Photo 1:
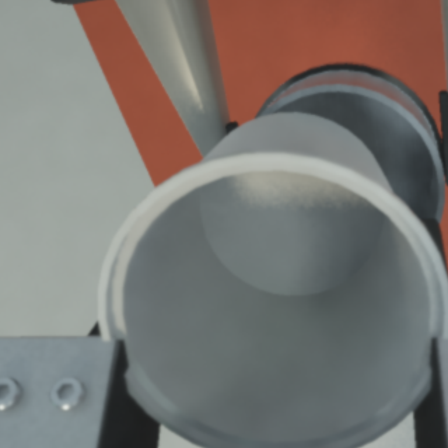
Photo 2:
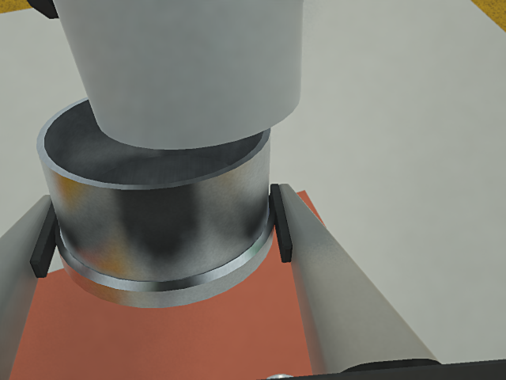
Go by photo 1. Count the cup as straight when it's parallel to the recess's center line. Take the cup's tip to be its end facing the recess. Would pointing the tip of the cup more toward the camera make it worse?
No
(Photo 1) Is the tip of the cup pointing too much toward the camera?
No
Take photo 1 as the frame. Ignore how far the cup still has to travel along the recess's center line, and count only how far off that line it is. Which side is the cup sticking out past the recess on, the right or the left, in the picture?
left
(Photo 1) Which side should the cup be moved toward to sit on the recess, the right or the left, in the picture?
right
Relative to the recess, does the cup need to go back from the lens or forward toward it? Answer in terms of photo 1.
Forward toward the lens, 4 mm.
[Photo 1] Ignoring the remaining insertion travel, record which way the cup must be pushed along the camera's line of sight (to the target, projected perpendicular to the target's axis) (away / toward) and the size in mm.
Toward, 4 mm
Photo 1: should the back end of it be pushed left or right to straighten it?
left
